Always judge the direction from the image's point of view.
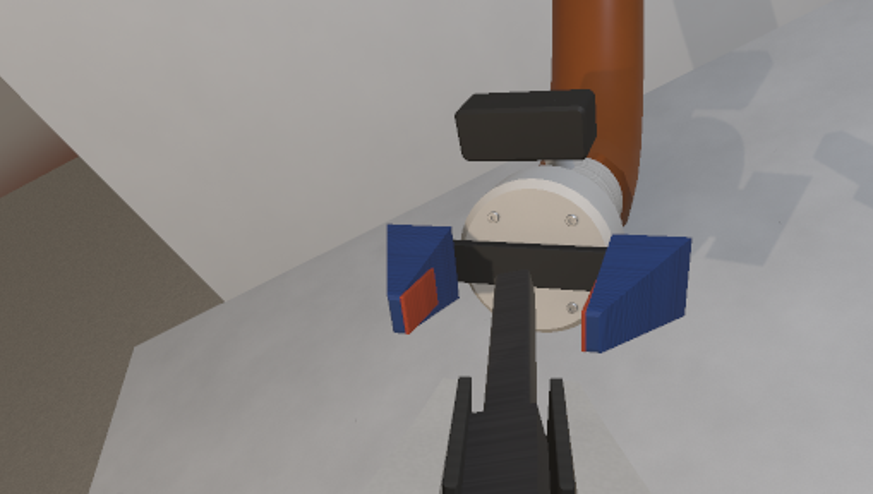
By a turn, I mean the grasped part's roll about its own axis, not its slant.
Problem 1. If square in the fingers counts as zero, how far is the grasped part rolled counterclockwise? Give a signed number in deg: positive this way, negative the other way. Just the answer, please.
14
